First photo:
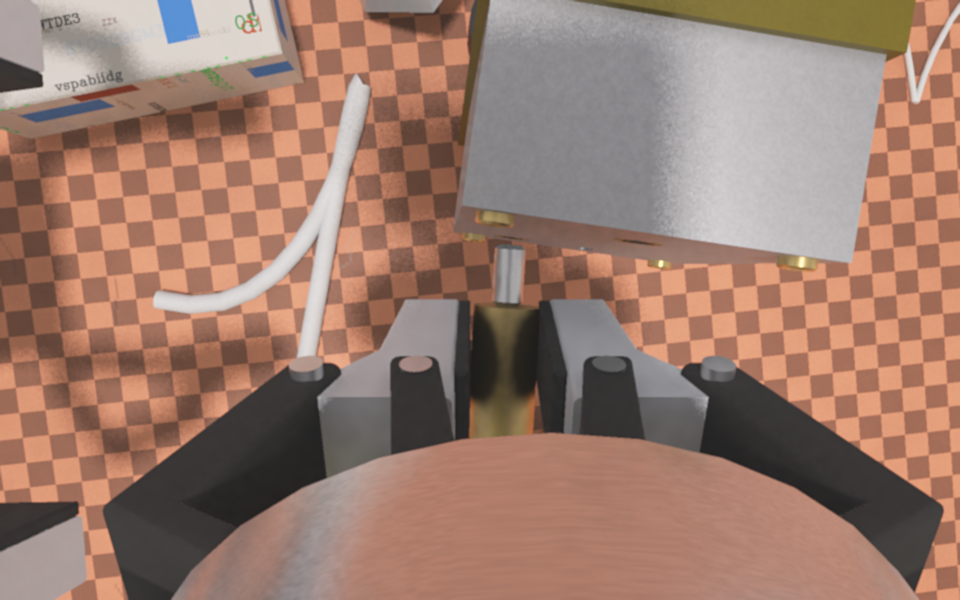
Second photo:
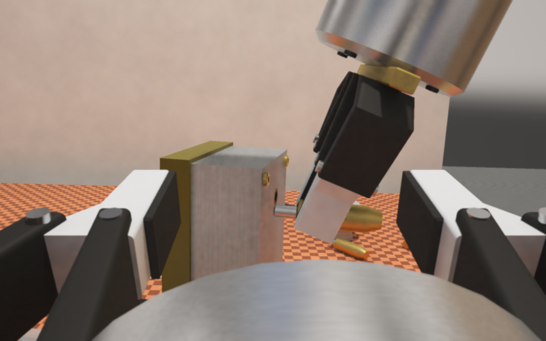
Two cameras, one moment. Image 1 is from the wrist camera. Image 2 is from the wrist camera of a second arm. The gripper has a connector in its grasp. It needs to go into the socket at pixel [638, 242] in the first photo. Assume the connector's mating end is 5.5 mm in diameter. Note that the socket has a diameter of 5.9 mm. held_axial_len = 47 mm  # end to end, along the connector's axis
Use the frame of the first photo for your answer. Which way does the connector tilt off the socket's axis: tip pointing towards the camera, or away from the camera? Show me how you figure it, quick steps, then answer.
If it were straight, the connector would be seen about 87° from end-on
It's seen about 89° from end-on
Its rear end leans 89 - 87 = 2° away from the camera, so its tip points towards the camera
Answer: towards
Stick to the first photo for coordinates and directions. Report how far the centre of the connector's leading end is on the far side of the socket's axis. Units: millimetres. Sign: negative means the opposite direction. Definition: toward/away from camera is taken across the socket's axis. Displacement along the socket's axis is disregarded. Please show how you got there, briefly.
The first photo: tip at (510, 244), socket at (638, 242)
The second photo: tip at (273, 210), socket at (275, 196)
Let g be the gap along the axis, d the offset away from the first photo's camera, and s the offset to the right in the first photo
s ≈ -22.5 mm
In the first photo it looks 3.3 mm out along the axis: 1.0 g + 0.08 d + 0.01 s = 3.3
In the second photo it looks 6.1 mm across the axis (down is positive): 0.9 d - 0.44 s = 6.1
Solving: g = 3.9 mm, d = -4.2 mm
Answer: -4.2
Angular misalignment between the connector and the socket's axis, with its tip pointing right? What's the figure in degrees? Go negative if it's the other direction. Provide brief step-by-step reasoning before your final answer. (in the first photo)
Tip at (510, 244)
30 mm back along its center line: (501, 409)
If it were straight, that would be at (487, 409)
The difference has a component of 13.4 px right
At about 5.48 px/mm, that's 13.4 / 5.48 = 2.4 mm
Its rear end leans asin(2.4 / 30) = 5° that way, so its tip points left
Answer: -5
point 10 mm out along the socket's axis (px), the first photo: (629, 297)
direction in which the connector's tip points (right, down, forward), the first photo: [0.05, -1.00, -0.08]
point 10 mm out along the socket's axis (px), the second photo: (295, 198)
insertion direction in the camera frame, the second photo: [-0.98, -0.07, 0.20]
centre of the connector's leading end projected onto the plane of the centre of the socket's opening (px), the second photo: (265, 209)
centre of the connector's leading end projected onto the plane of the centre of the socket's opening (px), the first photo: (513, 224)
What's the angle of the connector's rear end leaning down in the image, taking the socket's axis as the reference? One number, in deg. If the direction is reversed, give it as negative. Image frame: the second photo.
0
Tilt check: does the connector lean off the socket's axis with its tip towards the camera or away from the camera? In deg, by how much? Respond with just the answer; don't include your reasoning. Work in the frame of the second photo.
towards, 5°
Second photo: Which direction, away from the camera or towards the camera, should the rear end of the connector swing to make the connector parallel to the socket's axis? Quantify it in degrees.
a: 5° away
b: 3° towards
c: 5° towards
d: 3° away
c
